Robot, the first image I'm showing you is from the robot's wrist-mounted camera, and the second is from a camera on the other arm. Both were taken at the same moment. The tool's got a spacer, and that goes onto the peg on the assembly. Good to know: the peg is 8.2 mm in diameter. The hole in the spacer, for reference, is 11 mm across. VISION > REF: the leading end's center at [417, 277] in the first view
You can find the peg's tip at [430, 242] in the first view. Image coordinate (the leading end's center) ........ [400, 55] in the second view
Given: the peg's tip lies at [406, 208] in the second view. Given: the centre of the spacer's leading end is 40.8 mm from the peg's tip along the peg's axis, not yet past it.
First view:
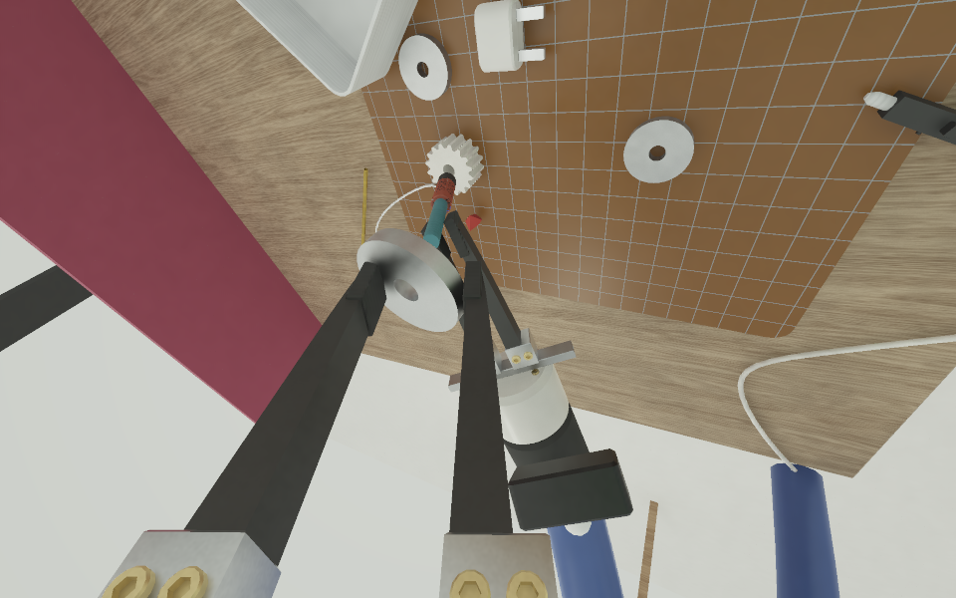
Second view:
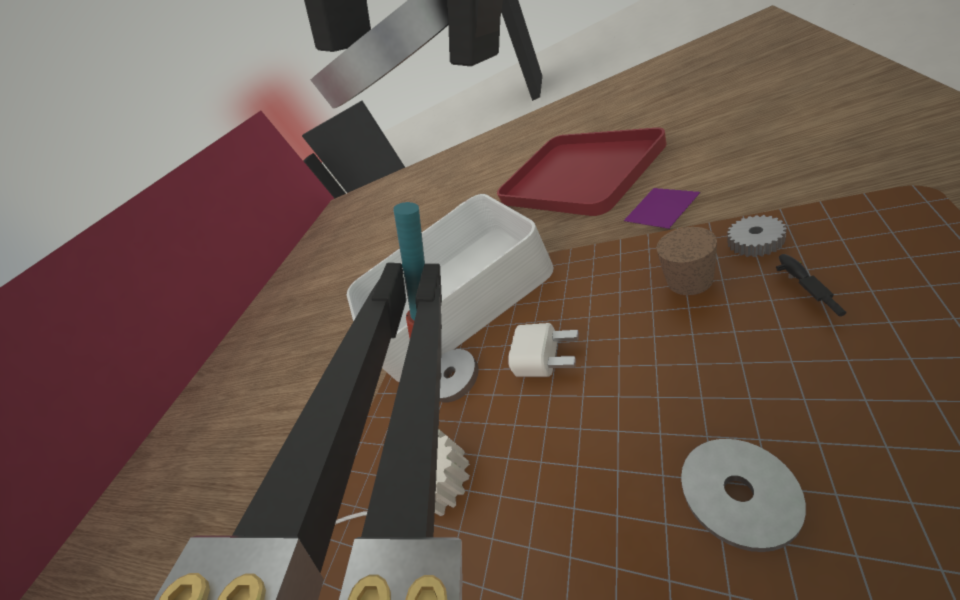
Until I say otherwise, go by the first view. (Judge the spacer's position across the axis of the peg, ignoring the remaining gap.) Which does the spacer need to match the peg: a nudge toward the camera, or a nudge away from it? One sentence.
It needs a nudge away from the camera.
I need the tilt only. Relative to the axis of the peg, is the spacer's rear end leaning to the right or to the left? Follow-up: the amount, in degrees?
Left, 22°
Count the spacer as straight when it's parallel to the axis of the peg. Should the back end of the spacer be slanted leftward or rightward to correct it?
It should be slanted rightward.
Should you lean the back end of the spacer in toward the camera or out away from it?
toward
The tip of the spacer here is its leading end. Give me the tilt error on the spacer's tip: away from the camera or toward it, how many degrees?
Toward the camera, 23°
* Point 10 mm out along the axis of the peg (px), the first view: [428, 252]
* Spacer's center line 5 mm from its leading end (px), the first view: [410, 285]
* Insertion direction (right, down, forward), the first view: [0.02, -0.58, 0.81]
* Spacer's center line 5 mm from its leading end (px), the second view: [387, 34]
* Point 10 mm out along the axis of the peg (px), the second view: [402, 178]
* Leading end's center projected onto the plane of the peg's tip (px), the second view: [416, 200]
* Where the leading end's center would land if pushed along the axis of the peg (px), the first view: [430, 231]
